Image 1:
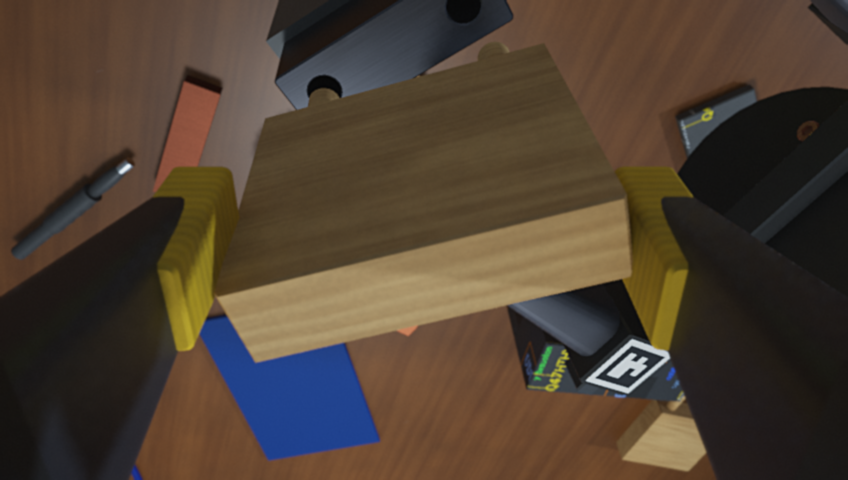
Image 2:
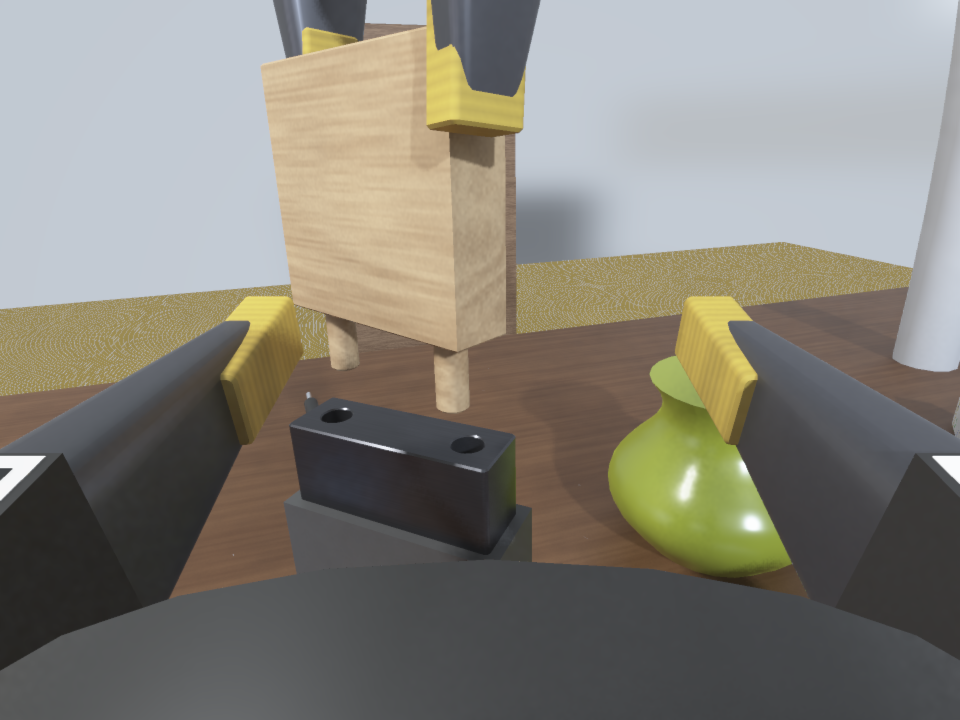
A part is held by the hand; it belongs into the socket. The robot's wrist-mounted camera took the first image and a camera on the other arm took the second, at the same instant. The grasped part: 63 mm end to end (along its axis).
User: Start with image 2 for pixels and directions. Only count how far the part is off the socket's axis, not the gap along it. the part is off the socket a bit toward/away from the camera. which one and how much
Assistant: toward, 3.0 mm
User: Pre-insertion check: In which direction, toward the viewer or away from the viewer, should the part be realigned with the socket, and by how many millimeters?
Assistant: Away from the viewer, 3.0 mm
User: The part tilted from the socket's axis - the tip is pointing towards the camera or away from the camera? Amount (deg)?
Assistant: towards, 0.9 degrees
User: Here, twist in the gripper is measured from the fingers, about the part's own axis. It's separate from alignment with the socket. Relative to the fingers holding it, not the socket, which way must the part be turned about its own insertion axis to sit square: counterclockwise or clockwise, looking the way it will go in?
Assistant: Clockwise
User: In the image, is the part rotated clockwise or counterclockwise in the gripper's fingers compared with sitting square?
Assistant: counterclockwise
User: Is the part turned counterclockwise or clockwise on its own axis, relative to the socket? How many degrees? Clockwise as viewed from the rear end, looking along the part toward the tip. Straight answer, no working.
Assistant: clockwise, 16.2 degrees
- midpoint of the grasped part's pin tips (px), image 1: (407, 79)
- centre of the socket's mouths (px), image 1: (391, 50)
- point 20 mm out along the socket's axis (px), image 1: (395, 92)
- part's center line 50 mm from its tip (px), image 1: (421, 226)
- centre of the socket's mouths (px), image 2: (398, 428)
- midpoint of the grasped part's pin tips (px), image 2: (394, 385)
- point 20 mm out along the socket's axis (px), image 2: (390, 344)
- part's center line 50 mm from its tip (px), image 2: (374, 129)
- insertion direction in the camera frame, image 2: [0.02, 0.94, 0.35]
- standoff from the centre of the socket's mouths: 11.9 mm
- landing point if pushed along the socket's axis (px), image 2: (399, 435)
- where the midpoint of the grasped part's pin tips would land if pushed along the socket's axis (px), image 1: (405, 55)
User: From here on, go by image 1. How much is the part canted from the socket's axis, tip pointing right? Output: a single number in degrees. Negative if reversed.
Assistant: +0.6
